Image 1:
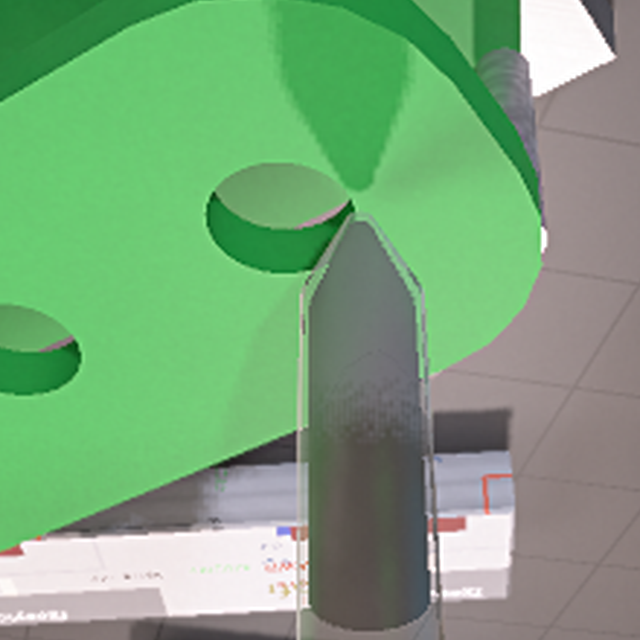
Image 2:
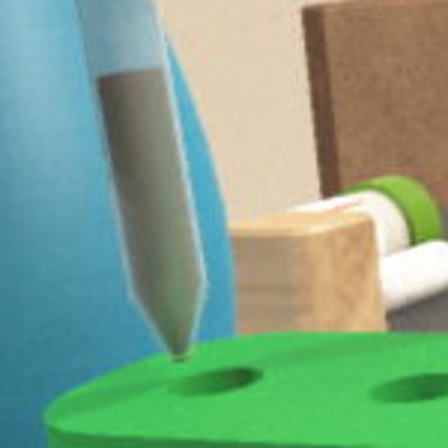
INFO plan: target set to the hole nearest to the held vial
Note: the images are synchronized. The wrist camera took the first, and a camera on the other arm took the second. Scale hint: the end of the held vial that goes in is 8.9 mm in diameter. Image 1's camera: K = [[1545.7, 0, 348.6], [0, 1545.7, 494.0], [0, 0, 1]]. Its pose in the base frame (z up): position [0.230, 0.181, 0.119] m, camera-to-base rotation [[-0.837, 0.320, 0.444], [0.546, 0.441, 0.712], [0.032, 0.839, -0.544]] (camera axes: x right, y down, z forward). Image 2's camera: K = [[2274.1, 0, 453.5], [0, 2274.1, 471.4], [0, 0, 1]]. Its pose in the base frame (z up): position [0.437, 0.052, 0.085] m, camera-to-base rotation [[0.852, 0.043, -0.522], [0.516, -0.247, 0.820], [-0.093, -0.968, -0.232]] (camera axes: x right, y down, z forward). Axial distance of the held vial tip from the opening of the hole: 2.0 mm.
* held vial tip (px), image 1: (360, 222)
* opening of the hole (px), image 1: (281, 220)
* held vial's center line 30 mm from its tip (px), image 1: (368, 559)
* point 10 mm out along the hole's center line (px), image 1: (276, 317)
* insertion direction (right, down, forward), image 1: [0.01, -0.80, 0.60]
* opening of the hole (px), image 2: (215, 381)
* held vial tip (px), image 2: (181, 359)
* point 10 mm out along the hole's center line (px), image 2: (200, 296)
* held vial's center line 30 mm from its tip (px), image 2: (134, 99)
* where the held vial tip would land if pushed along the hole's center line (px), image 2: (183, 376)
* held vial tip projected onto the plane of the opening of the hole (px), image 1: (360, 204)
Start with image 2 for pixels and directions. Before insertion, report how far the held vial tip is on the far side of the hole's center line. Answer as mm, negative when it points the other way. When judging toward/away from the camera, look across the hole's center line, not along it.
+5.2
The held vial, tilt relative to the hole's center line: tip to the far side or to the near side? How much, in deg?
near side, 1.2 degrees
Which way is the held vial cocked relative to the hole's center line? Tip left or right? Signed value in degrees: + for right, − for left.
+0.3
